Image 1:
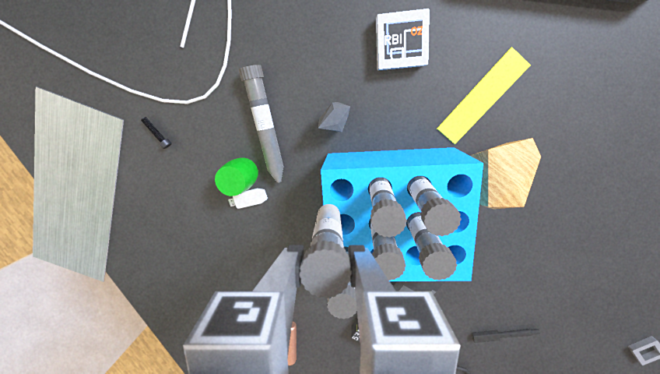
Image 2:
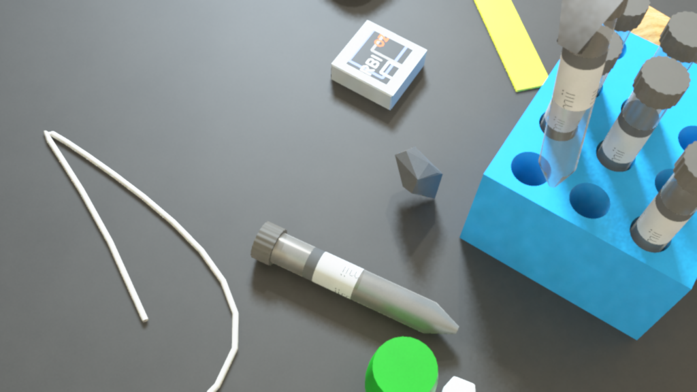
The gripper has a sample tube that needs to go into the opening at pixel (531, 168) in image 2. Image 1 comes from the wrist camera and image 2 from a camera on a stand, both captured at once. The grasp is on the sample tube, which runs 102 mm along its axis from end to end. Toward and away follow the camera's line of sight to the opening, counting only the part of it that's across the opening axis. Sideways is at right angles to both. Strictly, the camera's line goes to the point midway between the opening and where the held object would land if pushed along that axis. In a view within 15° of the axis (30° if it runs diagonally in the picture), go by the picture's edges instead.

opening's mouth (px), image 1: (341, 190)
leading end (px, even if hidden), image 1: (329, 210)
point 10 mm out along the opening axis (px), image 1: (341, 194)
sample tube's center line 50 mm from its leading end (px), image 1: (327, 231)
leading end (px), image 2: (552, 184)
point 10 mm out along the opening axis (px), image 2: (536, 156)
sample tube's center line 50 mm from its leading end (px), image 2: (573, 97)
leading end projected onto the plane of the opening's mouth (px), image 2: (545, 196)
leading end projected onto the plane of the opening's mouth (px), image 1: (330, 205)

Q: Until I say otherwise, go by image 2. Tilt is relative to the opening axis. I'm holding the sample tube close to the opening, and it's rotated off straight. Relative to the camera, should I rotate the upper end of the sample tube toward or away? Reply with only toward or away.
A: toward

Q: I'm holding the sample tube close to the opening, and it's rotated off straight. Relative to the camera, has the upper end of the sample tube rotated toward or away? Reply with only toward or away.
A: away

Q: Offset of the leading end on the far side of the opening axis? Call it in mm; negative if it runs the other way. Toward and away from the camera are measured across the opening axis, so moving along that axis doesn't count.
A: -10

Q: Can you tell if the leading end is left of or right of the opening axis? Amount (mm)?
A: right, 11 mm

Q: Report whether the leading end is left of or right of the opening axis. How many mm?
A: right, 11 mm

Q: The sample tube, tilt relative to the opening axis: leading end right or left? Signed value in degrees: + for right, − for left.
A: 9.1

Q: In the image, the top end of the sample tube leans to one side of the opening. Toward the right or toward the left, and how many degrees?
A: Toward the left, 9.1°
